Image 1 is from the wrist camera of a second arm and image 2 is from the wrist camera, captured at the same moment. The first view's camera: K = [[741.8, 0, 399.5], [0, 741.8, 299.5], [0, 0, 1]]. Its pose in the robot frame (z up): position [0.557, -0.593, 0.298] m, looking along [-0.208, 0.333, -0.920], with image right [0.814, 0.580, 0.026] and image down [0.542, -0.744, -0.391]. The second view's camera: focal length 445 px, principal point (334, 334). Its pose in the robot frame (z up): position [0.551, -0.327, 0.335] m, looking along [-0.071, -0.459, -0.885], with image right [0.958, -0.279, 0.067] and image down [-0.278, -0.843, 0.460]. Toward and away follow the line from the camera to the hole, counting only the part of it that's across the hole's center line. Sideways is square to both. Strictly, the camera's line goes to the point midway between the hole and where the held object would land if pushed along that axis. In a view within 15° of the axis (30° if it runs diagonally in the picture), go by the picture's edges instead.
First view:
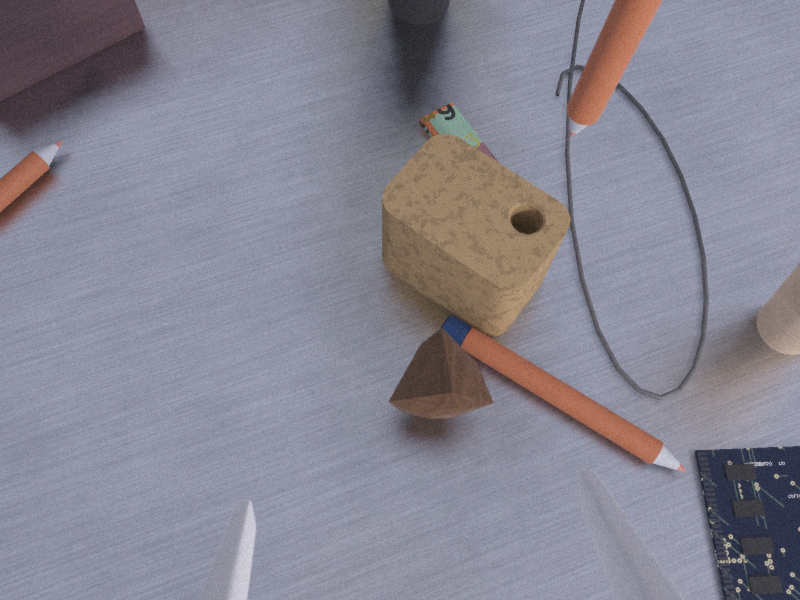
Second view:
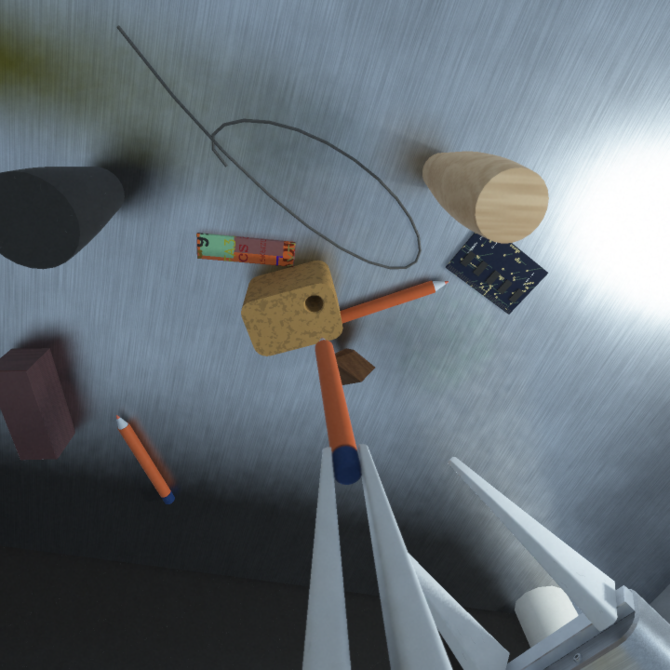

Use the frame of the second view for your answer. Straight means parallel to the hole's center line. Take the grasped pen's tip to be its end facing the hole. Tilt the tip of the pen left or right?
Right
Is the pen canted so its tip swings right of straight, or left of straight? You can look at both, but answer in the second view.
Left
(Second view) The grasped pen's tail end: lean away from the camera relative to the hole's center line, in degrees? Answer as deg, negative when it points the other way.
-1
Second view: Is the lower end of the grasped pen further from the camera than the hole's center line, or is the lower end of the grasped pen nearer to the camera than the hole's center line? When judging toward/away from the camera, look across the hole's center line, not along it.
Nearer
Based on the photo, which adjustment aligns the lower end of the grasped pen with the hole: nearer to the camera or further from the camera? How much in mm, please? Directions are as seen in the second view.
Further, 2.0 mm
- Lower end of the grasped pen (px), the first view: (571, 135)
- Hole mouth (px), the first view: (527, 218)
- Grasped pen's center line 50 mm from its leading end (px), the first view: (628, 20)
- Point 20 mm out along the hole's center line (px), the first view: (537, 190)
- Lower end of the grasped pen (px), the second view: (322, 338)
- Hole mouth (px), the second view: (314, 304)
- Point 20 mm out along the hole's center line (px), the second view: (314, 316)
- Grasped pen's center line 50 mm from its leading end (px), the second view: (330, 383)
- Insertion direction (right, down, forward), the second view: [-0.07, -0.46, 0.89]
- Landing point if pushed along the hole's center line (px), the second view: (318, 301)
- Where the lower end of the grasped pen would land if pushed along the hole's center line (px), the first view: (537, 221)
